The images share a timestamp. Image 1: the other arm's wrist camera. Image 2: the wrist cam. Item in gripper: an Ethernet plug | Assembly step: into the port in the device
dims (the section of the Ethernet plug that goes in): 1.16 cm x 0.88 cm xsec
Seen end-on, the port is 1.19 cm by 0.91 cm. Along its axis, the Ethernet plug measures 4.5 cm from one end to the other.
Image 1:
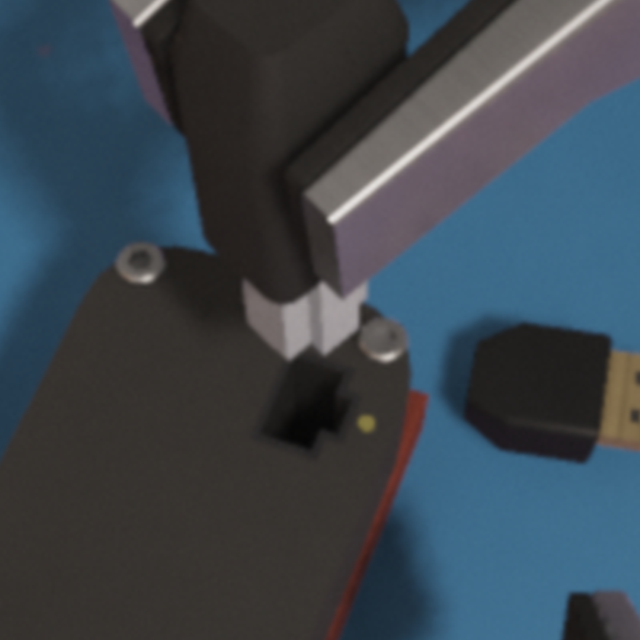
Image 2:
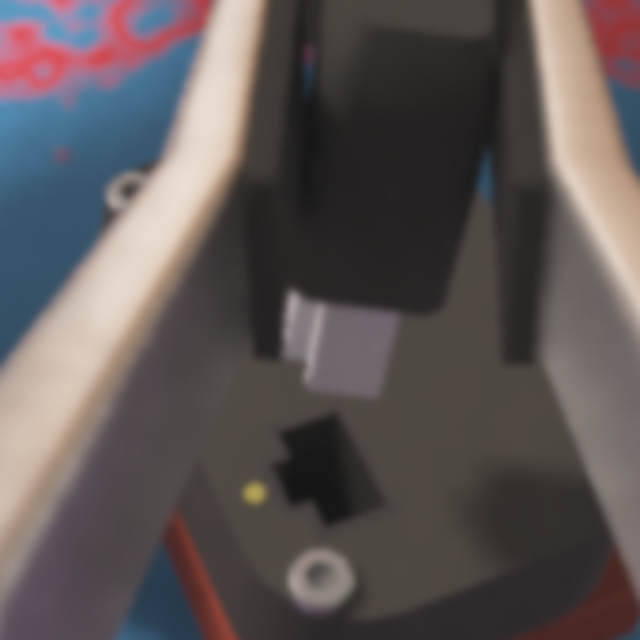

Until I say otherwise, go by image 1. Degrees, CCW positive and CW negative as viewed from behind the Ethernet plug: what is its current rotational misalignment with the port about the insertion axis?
-28°
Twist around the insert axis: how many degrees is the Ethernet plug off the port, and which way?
28°, clockwise
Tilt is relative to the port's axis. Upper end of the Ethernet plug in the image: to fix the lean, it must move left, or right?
right
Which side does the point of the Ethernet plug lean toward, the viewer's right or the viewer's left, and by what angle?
The viewer's right, 3°
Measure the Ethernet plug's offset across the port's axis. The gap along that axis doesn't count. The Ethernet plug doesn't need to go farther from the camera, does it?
Yes, it does.
